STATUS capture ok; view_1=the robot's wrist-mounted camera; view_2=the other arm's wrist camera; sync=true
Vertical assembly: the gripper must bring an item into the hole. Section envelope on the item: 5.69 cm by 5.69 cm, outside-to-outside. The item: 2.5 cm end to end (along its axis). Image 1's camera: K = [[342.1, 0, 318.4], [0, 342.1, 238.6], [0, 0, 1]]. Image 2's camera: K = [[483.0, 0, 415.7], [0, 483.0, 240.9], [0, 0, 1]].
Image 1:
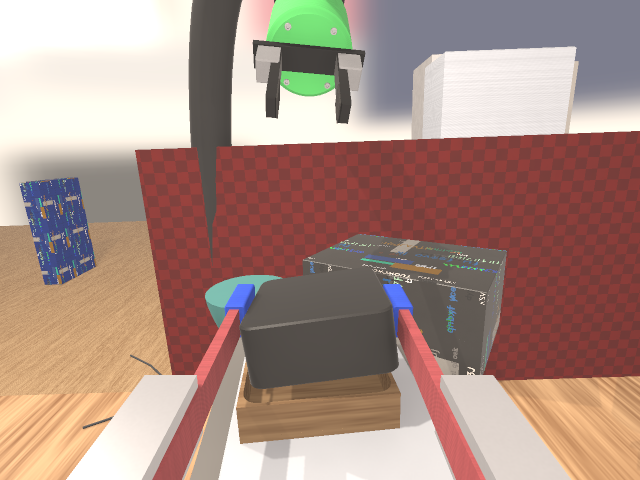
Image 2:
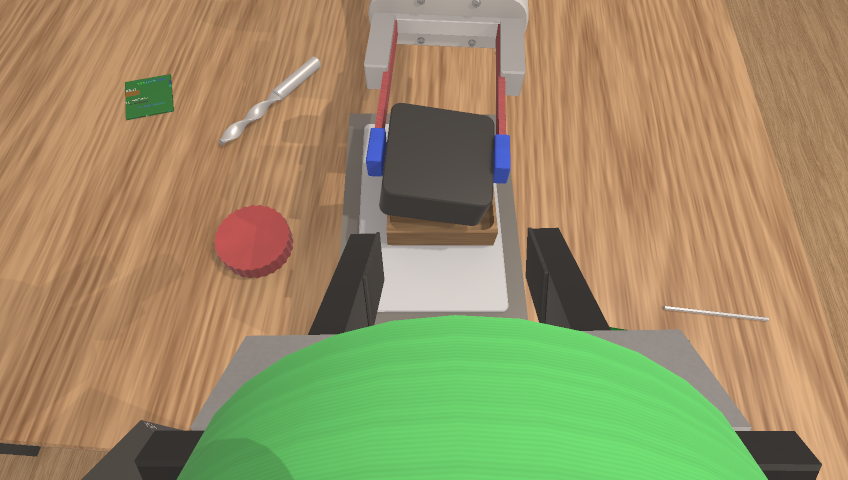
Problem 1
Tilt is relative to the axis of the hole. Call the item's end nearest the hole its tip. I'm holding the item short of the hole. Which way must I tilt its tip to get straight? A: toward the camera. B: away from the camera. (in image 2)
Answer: A
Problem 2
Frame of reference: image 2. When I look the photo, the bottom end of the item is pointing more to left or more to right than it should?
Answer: left
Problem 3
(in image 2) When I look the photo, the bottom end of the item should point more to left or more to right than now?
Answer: right
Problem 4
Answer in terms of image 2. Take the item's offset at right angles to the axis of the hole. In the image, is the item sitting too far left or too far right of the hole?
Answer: Left
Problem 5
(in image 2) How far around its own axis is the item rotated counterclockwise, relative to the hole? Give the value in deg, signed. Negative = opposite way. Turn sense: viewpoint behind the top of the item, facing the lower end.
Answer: -5
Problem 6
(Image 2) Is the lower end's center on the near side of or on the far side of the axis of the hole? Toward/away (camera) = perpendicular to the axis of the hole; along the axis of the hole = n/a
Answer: Far side
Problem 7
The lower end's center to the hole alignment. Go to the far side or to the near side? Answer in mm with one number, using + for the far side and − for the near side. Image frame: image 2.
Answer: -2
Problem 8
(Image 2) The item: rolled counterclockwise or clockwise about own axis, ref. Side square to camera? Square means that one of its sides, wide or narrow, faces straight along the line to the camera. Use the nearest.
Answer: Counterclockwise
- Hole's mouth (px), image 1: (313, 353)
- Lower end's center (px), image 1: (324, 344)
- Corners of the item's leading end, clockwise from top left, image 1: (271, 325), (376, 311), (400, 371), (250, 390)
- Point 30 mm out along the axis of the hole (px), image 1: (311, 292)
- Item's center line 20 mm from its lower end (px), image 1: (317, 302)
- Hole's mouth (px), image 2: (440, 185)
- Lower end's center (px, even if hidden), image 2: (433, 176)
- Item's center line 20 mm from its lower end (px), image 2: (439, 157)
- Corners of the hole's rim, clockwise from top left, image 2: (391, 144), (487, 145), (495, 230), (389, 229)
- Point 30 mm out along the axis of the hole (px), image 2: (444, 153)
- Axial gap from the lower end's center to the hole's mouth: 6 mm
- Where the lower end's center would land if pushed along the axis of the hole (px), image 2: (432, 181)
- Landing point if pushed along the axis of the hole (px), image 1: (324, 355)
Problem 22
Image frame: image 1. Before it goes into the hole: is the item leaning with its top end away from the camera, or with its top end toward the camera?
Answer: away
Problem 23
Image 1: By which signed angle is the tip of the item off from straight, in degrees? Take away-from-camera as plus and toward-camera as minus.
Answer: -4°
